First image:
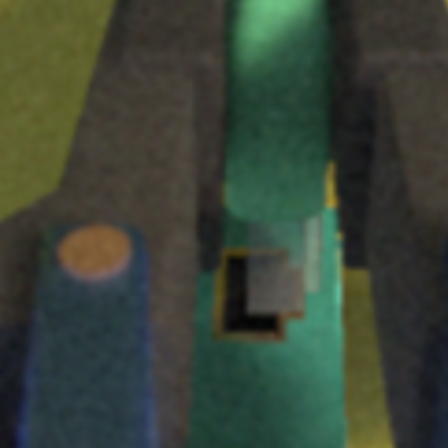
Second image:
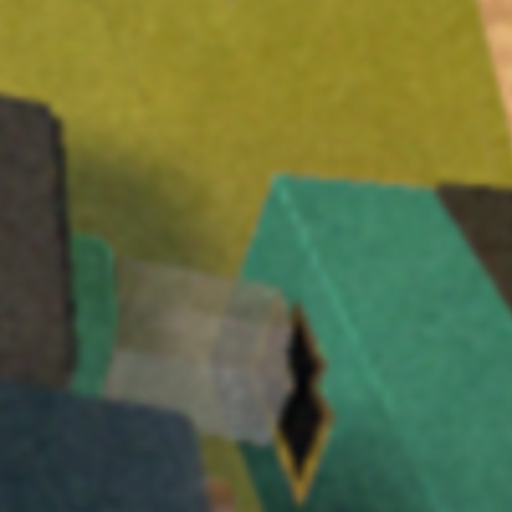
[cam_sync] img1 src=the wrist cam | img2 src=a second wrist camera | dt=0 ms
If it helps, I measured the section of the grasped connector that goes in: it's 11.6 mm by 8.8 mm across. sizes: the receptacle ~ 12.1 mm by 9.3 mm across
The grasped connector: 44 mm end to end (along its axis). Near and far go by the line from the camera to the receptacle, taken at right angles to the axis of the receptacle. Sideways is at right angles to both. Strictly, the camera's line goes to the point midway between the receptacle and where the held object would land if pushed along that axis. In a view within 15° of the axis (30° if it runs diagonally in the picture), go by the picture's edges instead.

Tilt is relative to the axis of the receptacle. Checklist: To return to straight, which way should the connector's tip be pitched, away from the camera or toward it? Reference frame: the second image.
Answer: The tip should be pitched 7° away from the camera.
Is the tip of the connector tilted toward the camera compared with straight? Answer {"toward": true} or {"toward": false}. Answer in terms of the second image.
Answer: {"toward": true}
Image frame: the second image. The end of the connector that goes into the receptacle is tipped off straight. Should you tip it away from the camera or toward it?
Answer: away
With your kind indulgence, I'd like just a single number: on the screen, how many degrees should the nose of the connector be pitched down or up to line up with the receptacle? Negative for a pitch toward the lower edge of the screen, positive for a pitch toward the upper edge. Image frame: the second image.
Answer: +6°
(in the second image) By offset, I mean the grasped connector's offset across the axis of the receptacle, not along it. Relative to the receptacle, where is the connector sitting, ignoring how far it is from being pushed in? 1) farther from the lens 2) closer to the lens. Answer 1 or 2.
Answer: 2
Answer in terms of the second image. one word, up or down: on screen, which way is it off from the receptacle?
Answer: up
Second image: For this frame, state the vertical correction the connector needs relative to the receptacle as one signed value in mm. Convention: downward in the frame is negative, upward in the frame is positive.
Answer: -2.4 mm
